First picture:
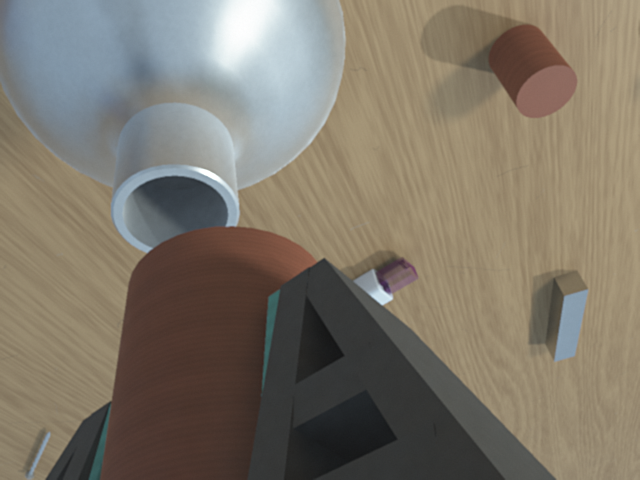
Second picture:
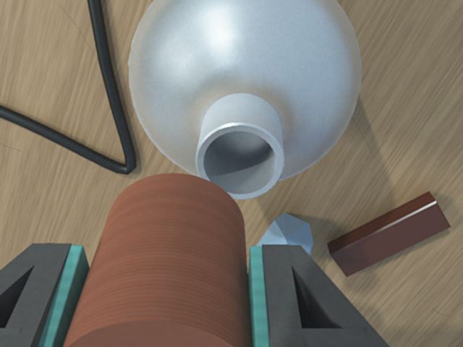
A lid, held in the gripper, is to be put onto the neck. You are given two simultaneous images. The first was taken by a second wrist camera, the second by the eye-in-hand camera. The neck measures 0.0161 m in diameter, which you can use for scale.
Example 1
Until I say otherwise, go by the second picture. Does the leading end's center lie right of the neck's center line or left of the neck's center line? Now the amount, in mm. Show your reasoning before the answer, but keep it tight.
Leading end at [177, 228], neck at [239, 164]
Gap along the axis ≈ 19.1 mm
Pushed straight on, it lands at [192, 162]
Its miss has a component of 47.4 px left
Scale that way ≈ 5.53 px/mm
Offset = 47.4 / 5.53 = 8.6 mm
So: 8.6 mm left
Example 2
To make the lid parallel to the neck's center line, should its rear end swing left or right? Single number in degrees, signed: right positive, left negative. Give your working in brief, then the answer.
Leading end at [177, 228]
10 mm back along its center line: [170, 279]
If it were straight, that would be at [165, 278]
The difference has a component of 4.5 px right
At about 7.89 px/mm, that's 4.5 / 7.89 = 0.6 mm
Its rear end leans asin(0.6 / 10) = 3° that way, so its leading end points left
So: -3
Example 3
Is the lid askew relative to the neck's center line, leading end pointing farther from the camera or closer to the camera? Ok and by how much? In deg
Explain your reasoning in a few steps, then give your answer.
If it were straight, the lid would be seen about 39° from end-on
It's seen about 40° from end-on
Its rear end leans 40 - 39 = 1° farther from the camera, so its leading end points closer to the camera
So: 1° closer
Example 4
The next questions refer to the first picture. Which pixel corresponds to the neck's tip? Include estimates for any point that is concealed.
[176, 216]
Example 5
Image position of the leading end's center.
[229, 293]
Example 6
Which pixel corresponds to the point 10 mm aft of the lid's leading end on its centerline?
[229, 378]
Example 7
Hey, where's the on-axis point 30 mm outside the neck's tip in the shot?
[175, 427]
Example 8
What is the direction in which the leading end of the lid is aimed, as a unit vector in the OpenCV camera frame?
[-0.10, -0.72, 0.69]
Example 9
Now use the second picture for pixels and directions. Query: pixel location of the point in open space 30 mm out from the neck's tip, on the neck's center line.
[233, 285]
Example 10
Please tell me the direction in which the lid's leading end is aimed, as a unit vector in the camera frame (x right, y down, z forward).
[-0.01, -0.54, 0.84]
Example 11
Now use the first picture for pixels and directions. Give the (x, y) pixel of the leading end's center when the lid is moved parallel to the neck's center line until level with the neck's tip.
[220, 175]
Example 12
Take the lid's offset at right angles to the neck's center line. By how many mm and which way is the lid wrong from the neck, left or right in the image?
5.6 mm right
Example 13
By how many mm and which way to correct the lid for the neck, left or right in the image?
5.6 mm left
